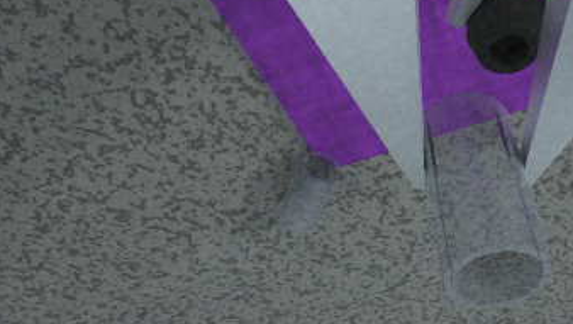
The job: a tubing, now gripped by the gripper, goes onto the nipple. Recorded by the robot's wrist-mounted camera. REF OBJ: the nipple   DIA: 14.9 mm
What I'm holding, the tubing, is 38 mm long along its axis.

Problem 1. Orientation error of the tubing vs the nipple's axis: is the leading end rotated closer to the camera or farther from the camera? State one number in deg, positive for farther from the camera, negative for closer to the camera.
6
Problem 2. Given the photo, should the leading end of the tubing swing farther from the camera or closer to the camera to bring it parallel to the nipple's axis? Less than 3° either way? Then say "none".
closer
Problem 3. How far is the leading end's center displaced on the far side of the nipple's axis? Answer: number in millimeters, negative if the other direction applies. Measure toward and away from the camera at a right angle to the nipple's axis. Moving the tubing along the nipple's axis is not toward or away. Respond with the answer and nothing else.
17.0
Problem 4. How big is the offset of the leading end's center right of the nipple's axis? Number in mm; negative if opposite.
-10.9
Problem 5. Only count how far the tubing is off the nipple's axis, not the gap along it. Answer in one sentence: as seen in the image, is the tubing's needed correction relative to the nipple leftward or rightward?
Its needed correction is rightward.
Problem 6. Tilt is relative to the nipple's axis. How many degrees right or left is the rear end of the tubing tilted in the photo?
5° right.
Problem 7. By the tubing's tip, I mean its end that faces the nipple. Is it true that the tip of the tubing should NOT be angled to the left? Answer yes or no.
yes
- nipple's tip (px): (508, 51)
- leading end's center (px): (463, 125)
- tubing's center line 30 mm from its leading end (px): (489, 240)
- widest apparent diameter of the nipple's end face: 63 px
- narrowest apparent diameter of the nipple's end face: 46 px
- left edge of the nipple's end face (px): (477, 56)
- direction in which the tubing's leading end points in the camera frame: [-0.12, -0.72, 0.68]
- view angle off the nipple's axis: 43°
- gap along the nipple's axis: 1.6 mm
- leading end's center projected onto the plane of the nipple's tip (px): (462, 119)
